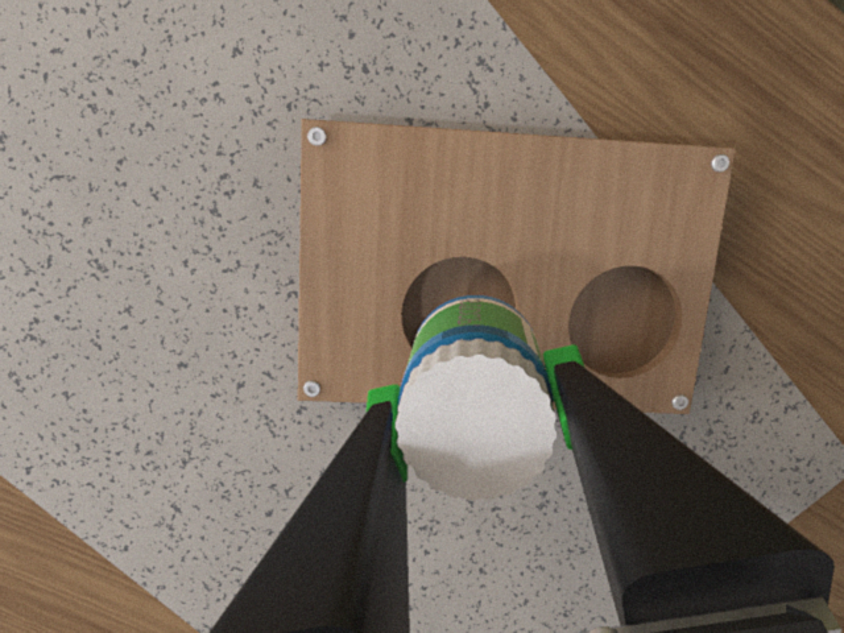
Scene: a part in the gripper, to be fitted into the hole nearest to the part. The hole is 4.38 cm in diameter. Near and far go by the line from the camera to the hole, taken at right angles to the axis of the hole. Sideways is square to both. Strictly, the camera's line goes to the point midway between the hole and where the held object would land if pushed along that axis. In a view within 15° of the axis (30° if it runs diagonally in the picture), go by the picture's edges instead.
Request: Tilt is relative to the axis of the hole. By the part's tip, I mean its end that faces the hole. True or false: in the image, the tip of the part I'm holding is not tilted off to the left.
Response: True
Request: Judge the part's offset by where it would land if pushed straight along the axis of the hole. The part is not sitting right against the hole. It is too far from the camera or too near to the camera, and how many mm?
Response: Too far from the camera, by 6 mm.
